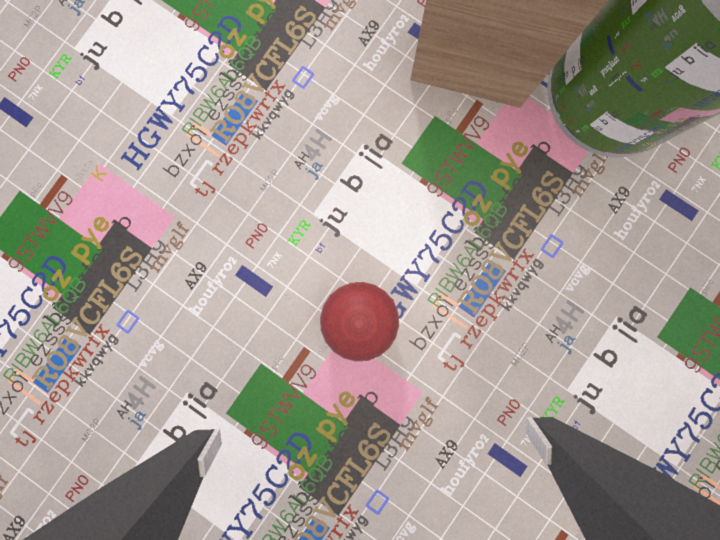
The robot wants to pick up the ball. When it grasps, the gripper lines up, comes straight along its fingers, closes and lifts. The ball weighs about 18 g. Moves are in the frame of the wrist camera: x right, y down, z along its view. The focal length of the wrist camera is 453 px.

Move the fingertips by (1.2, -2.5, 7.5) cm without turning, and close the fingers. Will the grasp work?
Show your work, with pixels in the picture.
Open fingertips: (294, 327) and (494, 320)
Their height above the table: 2.2 cm
Way in: clear.
The fingers overlap it by 1.6 cm from their tips.
Width at the pads: 3.7 cm
Once gripped, the pads press on it about 10° from head-on.
Weight: about 18 g
Center of mass: (359, 321)
The pads can hold that.
Answer: Yes

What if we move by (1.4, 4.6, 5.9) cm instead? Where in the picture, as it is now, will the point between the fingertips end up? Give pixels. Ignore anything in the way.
(400, 485)

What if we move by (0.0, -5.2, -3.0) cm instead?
(376, 265)
